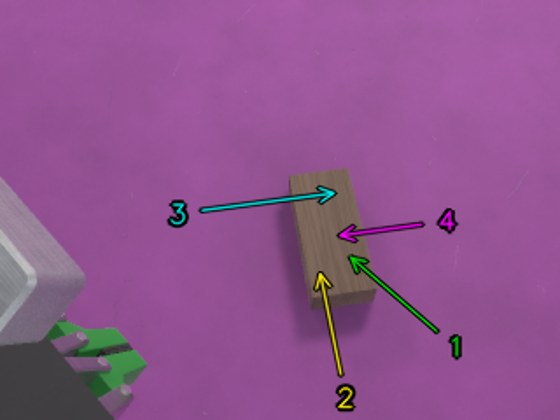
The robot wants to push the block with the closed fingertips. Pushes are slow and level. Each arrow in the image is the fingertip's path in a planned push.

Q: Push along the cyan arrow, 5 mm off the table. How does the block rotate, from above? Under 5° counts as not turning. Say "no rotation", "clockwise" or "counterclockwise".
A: clockwise
